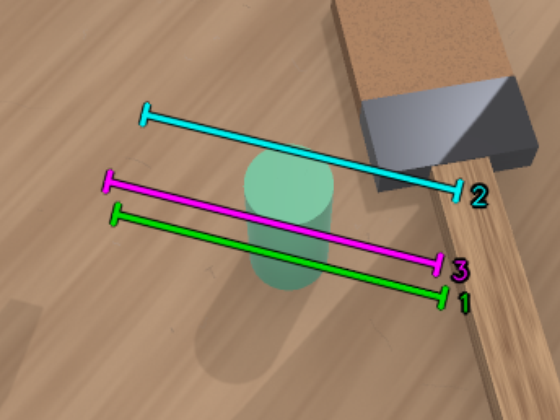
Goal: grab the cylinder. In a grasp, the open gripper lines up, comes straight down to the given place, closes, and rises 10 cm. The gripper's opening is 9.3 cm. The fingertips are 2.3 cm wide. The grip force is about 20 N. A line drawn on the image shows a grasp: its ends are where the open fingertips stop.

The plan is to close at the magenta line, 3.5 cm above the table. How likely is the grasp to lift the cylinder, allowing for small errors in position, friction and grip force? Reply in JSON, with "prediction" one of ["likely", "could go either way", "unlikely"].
{"prediction": "likely"}
